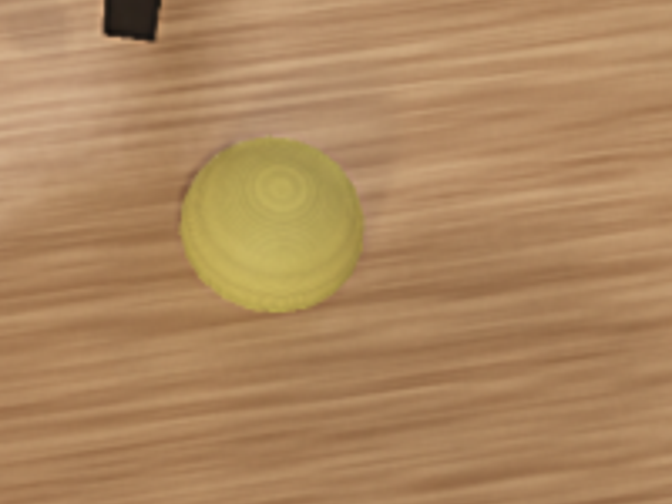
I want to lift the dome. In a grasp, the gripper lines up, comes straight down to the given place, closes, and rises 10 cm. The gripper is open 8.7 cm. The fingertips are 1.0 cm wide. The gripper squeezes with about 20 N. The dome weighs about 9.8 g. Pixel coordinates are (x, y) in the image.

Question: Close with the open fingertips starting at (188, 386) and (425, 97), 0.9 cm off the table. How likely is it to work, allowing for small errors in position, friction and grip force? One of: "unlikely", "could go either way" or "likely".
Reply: could go either way
